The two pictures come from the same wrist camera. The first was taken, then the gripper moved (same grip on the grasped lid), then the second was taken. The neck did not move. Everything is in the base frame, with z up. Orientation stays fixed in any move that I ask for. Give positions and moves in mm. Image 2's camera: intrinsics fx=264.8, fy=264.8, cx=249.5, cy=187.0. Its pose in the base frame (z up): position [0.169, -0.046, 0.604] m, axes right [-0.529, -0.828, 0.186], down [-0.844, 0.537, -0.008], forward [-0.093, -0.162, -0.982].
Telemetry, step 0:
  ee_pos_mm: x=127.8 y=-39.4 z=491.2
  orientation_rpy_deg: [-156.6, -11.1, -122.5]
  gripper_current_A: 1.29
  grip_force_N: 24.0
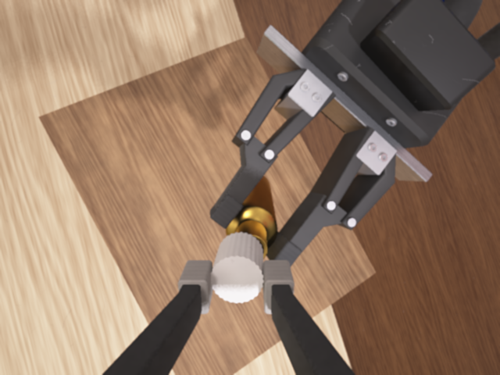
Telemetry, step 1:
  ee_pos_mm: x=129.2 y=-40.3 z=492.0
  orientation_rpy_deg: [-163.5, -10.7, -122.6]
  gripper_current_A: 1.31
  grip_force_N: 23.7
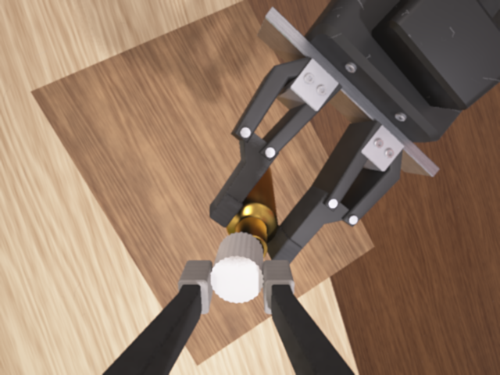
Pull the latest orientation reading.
[-163.5, -10.7, -122.6]
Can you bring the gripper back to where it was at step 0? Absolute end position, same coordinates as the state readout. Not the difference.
x=127.8 y=-39.4 z=491.2
